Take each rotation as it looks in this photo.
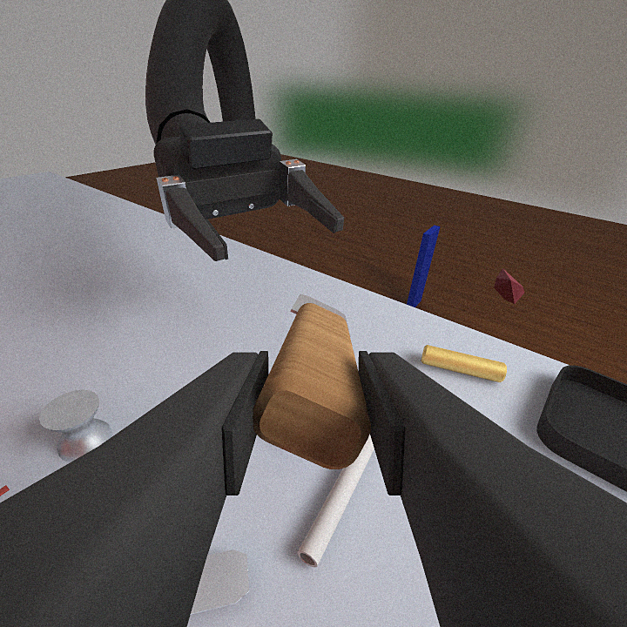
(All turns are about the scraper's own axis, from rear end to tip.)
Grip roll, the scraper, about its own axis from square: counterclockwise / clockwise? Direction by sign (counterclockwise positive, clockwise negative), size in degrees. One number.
-25
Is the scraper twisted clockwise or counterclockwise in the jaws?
clockwise
